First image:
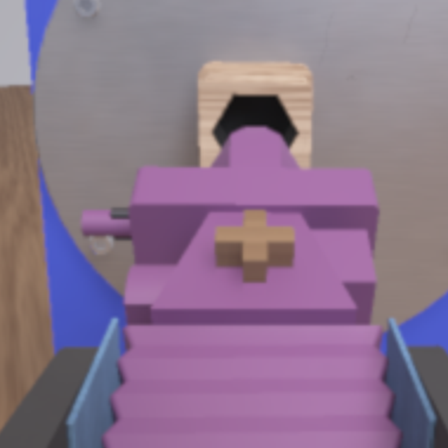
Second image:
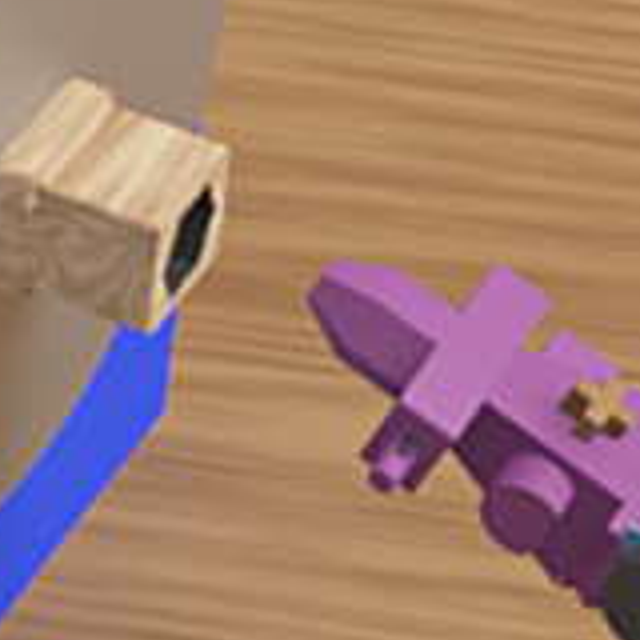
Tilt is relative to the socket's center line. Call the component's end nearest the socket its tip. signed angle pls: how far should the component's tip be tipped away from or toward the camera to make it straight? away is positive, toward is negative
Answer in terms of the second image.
+14°

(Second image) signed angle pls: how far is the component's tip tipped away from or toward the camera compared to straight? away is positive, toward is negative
-14°

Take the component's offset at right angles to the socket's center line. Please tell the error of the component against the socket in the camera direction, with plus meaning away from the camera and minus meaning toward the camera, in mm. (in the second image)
-1.5 mm

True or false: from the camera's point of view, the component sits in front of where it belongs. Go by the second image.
True

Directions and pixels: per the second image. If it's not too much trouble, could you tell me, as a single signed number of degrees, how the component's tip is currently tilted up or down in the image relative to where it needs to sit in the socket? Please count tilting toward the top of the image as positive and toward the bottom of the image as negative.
+15°

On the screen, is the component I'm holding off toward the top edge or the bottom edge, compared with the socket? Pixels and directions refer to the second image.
top

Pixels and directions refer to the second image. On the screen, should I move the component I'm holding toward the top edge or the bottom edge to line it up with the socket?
bottom
